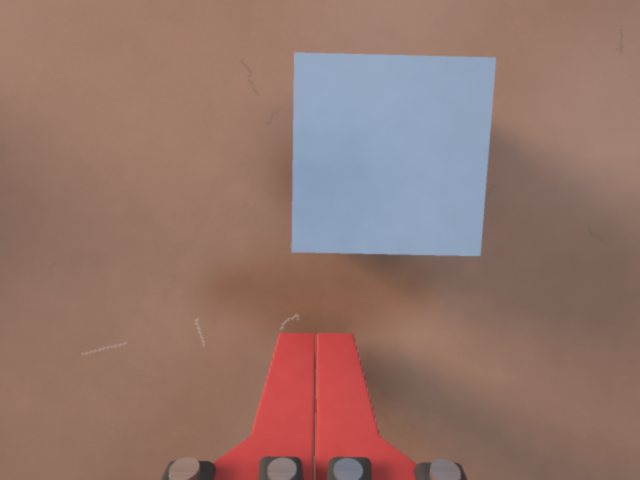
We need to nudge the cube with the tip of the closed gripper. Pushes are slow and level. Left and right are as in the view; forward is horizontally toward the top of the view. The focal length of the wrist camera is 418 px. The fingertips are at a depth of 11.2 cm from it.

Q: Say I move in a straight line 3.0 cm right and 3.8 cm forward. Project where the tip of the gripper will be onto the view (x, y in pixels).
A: (432, 207)

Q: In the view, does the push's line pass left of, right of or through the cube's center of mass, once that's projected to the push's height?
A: Right of it

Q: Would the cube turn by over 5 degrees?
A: Yes

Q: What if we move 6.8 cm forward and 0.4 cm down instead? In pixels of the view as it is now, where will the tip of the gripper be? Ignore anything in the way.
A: (316, 86)

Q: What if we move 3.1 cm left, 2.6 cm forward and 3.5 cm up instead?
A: (141, 290)
